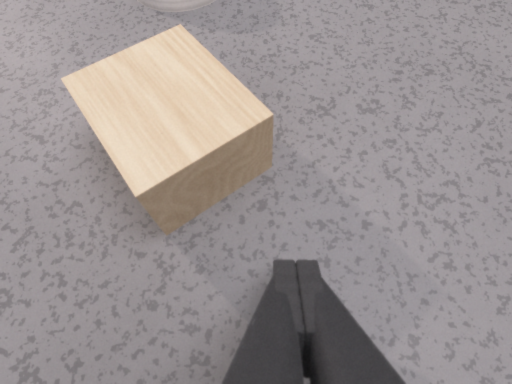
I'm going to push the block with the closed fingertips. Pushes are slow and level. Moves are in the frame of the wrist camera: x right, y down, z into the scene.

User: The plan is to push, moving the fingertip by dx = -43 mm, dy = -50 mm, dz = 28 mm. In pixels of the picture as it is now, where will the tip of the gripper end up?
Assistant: (190, 150)

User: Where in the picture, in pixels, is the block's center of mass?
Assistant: (173, 125)

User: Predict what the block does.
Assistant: It slides along with almost no turn.

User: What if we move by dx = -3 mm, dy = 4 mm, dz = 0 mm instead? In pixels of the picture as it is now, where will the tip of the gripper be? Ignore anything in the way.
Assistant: (285, 291)

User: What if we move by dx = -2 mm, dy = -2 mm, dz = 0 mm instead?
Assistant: (287, 275)
